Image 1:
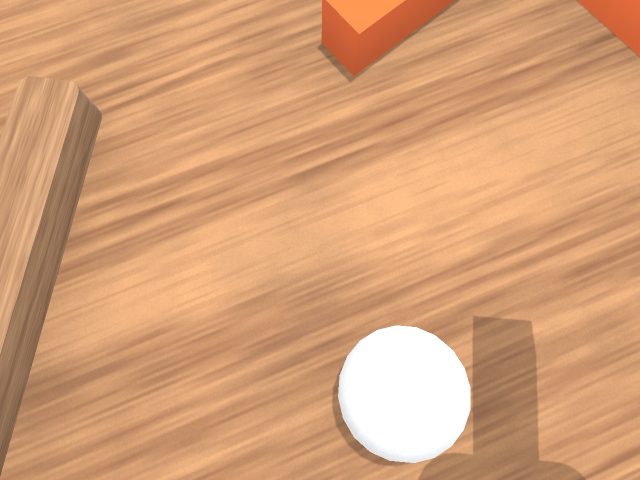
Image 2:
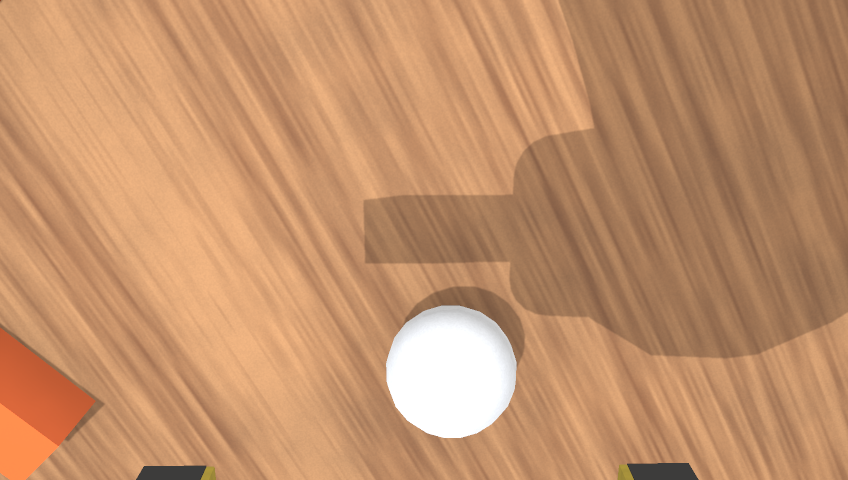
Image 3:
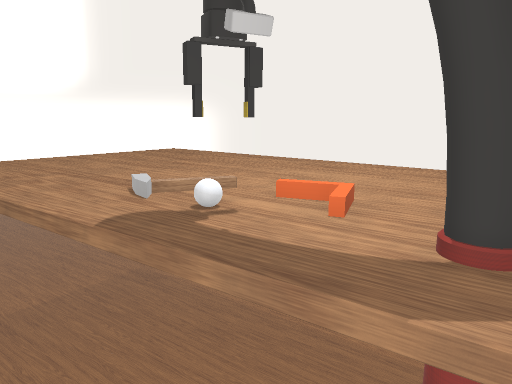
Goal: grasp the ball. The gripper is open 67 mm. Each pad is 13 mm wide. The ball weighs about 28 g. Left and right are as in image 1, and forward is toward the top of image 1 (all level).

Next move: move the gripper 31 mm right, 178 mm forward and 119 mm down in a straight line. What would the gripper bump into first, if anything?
The L-shaped block
